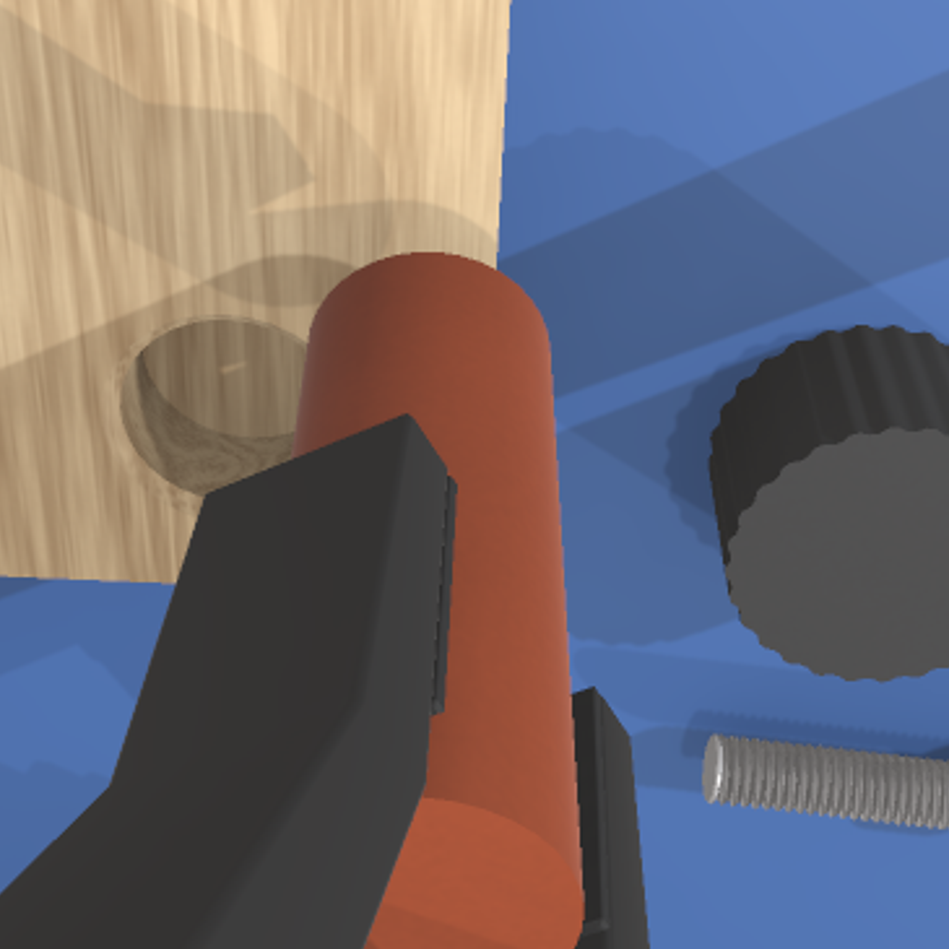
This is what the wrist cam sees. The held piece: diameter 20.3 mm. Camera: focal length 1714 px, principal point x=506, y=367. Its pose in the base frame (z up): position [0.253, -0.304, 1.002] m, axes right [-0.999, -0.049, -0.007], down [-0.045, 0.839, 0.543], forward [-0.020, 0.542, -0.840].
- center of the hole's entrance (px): x=229, y=423
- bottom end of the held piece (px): x=428, y=355
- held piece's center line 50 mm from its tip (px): x=409, y=832
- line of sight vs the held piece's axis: 34.9°
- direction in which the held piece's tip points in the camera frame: [-0.01, -0.58, 0.82]
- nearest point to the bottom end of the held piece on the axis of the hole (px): x=215, y=478
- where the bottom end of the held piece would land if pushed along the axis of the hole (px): x=433, y=303
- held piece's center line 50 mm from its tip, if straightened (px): x=390, y=809

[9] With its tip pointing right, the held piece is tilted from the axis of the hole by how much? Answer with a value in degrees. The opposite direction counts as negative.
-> -1.6

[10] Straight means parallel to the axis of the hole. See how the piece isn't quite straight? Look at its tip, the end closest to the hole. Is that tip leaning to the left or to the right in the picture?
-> Left

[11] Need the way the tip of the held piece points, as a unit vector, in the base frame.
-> [0.02, -0.04, -1.00]

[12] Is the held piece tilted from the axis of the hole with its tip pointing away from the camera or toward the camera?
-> toward

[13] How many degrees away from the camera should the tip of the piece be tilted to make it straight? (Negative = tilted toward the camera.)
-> 2.1°

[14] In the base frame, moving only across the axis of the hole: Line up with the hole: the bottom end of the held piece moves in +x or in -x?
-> +x

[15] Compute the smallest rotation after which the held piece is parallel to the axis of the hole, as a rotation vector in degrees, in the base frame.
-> [2, 1, 0]

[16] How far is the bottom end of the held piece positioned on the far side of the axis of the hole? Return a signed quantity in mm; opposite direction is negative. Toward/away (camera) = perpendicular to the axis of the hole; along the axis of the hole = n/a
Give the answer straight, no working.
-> -16.4

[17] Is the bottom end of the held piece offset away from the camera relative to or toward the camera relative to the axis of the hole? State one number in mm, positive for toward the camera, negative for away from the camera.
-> 16.4

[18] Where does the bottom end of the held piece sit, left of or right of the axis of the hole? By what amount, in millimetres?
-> right, 16.1 mm

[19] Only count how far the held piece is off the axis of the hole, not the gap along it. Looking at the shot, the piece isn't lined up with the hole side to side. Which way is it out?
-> Right
